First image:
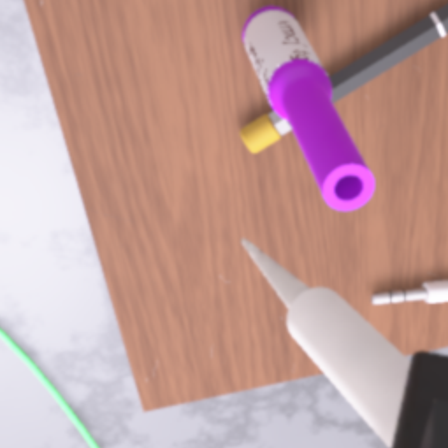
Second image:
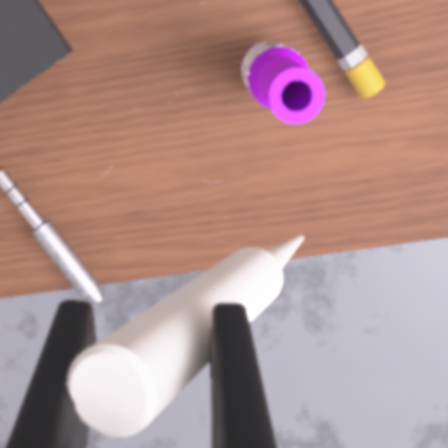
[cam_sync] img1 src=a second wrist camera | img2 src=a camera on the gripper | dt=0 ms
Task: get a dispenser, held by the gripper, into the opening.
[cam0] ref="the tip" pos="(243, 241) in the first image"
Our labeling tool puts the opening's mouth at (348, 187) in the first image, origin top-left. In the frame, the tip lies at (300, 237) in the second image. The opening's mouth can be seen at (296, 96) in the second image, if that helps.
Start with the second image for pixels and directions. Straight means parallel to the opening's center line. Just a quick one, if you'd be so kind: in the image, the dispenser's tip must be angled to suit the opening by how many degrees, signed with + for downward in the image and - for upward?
-5°
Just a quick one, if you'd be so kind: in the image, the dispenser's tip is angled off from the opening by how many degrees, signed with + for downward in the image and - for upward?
+5°
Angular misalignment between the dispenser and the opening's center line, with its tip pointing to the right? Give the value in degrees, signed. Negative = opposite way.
+18
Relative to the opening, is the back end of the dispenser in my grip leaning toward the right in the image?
No
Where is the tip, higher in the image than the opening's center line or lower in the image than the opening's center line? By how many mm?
lower, 36 mm
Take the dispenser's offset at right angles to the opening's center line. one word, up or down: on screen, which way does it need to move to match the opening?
up
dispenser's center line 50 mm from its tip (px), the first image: (309, 308)
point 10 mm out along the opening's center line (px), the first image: (358, 206)
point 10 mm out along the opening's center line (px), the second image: (300, 99)
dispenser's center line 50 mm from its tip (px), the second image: (257, 272)
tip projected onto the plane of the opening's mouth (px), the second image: (291, 216)
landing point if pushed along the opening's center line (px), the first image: (227, 190)
